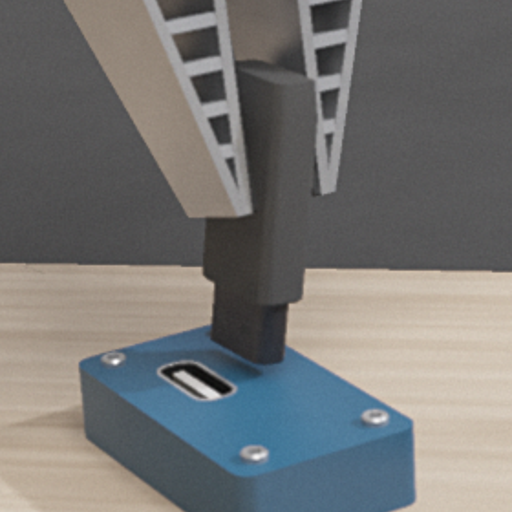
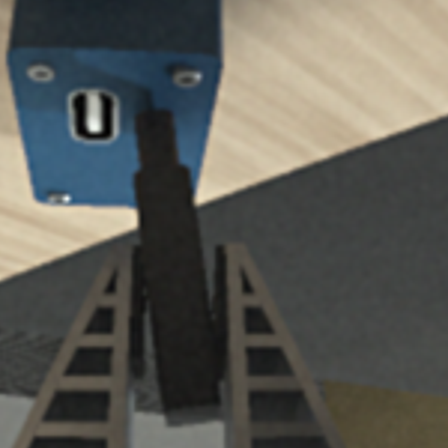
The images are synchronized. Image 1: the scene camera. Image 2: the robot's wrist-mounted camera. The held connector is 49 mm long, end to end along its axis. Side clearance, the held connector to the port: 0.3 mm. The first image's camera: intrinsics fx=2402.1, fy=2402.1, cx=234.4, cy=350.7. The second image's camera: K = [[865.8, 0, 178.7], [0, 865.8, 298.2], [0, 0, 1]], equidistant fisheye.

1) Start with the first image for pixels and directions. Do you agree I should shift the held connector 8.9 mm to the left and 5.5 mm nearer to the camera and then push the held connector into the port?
No. Swing the held connector's tail end 7.6 degrees to the left and 3.7 degrees nearer to the camera, pivoting on its tip. Turn it 4.2 degrees clockwise, as seen from its tail end. Then make that move, and slide it straight in.
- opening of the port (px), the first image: (196, 380)
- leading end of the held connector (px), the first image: (246, 350)
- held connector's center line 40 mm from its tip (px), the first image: (264, 122)
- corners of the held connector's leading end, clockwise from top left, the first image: (204, 338), (235, 333), (290, 362), (258, 367)
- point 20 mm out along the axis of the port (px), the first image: (188, 270)
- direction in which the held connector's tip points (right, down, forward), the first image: [-0.07, 0.94, 0.32]
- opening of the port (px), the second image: (93, 117)
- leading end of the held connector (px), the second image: (154, 131)
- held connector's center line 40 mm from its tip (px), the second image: (184, 362)
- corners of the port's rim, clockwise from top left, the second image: (71, 90), (114, 92), (114, 141), (74, 139)
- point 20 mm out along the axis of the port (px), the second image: (86, 224)
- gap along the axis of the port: 2.7 mm
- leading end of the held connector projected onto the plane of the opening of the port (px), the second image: (154, 118)
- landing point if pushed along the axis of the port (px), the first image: (247, 364)
